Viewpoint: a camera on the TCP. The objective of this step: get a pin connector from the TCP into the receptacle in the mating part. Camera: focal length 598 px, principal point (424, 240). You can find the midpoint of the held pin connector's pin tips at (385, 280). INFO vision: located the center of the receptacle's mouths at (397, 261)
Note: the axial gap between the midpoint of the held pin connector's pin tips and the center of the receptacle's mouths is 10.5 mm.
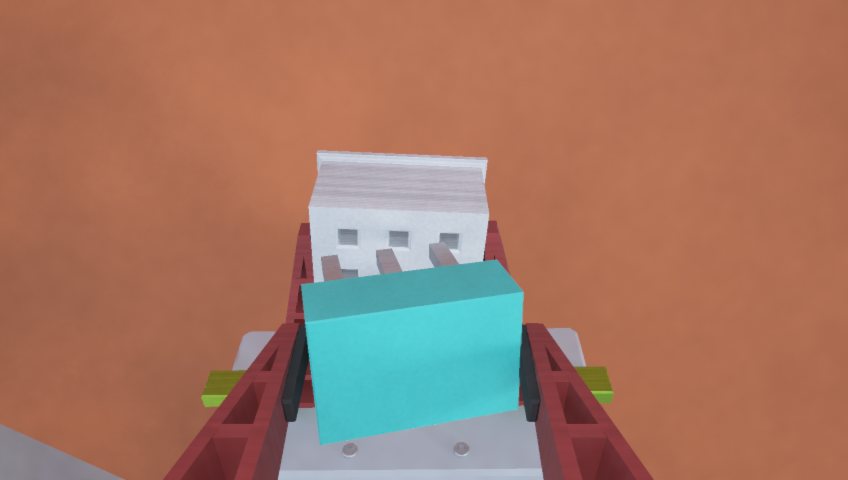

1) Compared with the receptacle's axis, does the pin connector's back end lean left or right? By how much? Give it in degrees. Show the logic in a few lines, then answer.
Leading end at (385, 280)
30 mm back along its center line: (414, 353)
If it were straight, that would be at (377, 383)
The difference has a component of 34.8 px right
At about 5.47 px/mm, that's 34.8 / 5.47 = 6.4 mm
Its back end leans asin(6.4 / 30) = 12° that way, so its leading end points left
=> right, 12°
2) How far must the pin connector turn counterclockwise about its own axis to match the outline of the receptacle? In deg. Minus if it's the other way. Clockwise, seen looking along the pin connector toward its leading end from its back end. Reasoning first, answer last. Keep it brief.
Across its leading end, its midline runs from (324, 288) to (444, 273)
Matched to the receptacle, that would run from (323, 285) to (444, 275)
So it's rolled about 3° counterclockwise
=> -3
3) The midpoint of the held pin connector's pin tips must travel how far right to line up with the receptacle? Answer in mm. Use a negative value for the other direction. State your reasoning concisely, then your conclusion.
Leading end at (385, 280), receptacle at (397, 261)
Gap along the axis ≈ 10.5 mm
Pushed straight in, it lands at (387, 252)
Its miss has a component of 10.5 px left
Scale that way ≈ 4.15 px/mm
Offset = 10.5 / 4.15 = 2.5 mm
=> 2.5
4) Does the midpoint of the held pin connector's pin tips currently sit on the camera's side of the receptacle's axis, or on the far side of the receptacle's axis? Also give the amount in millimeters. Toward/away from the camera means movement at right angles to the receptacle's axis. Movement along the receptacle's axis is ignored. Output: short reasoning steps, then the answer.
Leading end at (385, 280), receptacle at (397, 261)
Gap along the axis ≈ 10.5 mm
Pushed straight in, it lands at (387, 252)
Its miss has a component of 7.6 px towards the camera
Scale that way ≈ 3.31 px/mm
Offset = 7.6 / 3.31 = 2.3 mm
=> camera's side, 2.3 mm
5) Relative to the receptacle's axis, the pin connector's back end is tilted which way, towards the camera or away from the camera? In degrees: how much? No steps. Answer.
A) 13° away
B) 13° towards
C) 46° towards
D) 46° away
B
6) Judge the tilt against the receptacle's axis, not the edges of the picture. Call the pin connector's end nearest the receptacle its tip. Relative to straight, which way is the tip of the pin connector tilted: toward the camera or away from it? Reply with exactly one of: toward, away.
away
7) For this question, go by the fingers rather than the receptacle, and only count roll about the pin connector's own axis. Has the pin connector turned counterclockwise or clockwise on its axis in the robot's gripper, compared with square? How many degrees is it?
counterclockwise, 1°
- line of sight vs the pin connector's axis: 28°
